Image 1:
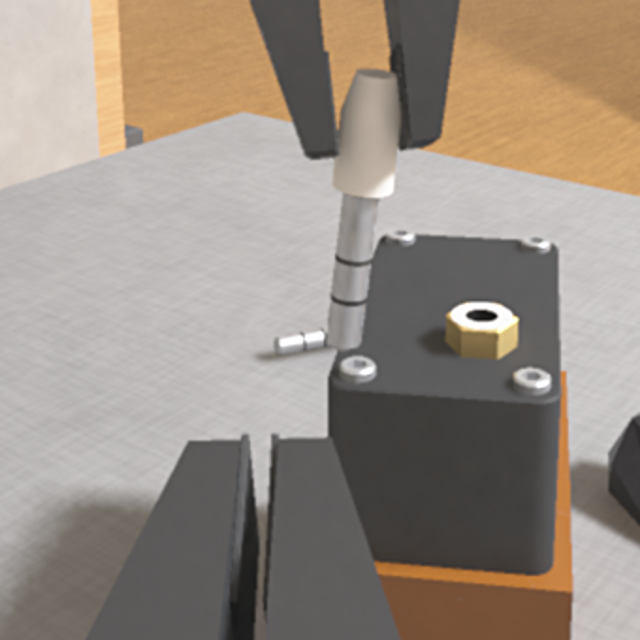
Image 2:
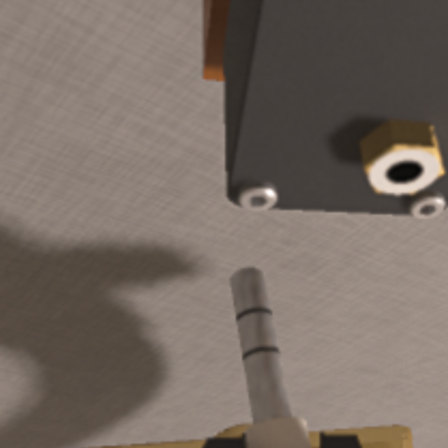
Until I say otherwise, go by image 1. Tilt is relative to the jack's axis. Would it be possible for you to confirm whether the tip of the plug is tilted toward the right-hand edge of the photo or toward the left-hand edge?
It is tilted toward the left-hand edge.

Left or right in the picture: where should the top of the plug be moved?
Left

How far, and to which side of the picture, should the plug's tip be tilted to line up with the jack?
6.7° to the right

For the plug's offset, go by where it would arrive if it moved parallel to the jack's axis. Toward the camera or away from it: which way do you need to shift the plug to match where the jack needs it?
Away

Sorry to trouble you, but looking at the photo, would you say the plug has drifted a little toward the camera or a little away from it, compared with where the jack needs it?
toward

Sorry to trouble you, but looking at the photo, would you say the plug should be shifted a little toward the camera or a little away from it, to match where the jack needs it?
away

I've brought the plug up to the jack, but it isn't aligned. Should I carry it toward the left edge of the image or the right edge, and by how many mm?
The right edge, 26.0 mm

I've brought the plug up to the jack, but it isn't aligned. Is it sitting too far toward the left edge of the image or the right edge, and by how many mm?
The left edge, 26.0 mm
